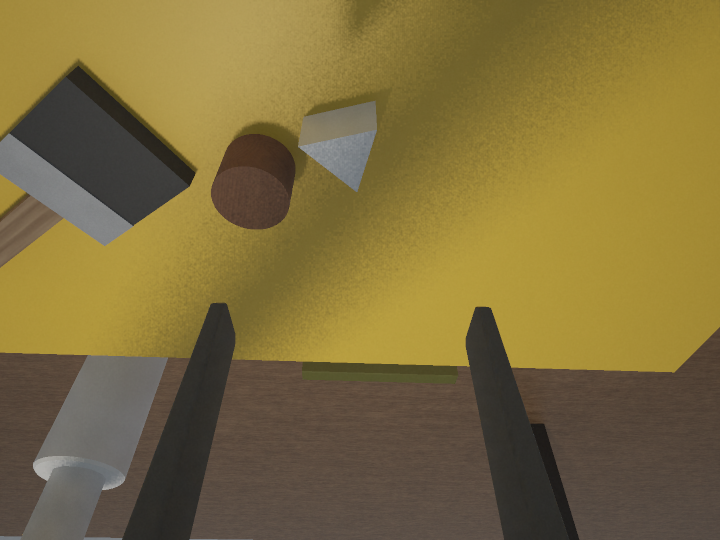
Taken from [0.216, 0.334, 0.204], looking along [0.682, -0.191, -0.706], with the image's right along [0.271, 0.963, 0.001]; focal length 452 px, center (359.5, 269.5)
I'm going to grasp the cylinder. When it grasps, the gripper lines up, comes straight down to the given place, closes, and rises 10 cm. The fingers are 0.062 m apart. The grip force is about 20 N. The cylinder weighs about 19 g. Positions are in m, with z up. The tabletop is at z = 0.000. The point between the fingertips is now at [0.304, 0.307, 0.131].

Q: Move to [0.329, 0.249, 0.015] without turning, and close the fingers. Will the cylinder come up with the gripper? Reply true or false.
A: true

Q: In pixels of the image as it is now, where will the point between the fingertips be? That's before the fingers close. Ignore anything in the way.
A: [257, 188]

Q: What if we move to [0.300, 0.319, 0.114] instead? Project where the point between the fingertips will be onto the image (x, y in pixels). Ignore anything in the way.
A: [389, 257]

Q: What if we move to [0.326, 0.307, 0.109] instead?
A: [371, 310]

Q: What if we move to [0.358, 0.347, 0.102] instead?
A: [498, 329]

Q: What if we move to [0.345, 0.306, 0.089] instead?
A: [378, 300]
